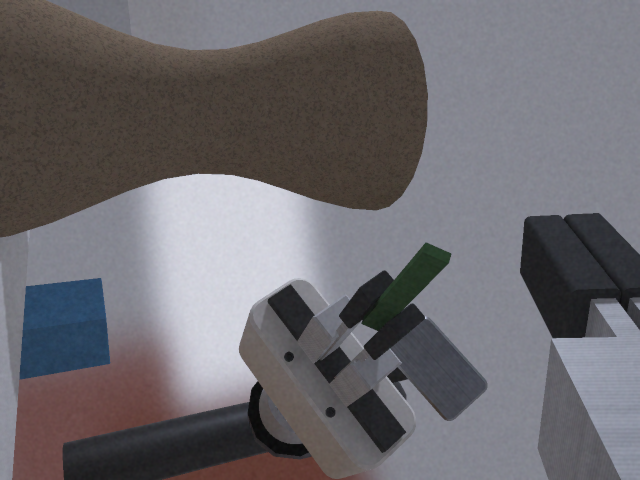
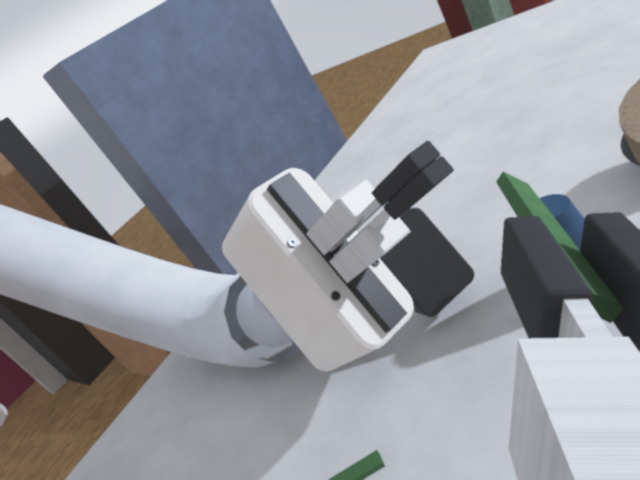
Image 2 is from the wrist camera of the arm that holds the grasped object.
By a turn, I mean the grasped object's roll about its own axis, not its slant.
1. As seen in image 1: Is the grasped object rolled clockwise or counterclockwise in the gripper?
Counterclockwise
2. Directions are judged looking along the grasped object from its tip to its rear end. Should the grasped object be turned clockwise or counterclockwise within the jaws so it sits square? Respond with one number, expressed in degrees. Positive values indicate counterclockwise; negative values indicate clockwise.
-30
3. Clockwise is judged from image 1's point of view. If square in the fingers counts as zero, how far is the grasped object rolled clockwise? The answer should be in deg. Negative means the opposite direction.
-30
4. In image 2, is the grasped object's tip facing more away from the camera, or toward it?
Away
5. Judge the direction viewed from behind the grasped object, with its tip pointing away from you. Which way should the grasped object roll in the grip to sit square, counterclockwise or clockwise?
Counterclockwise
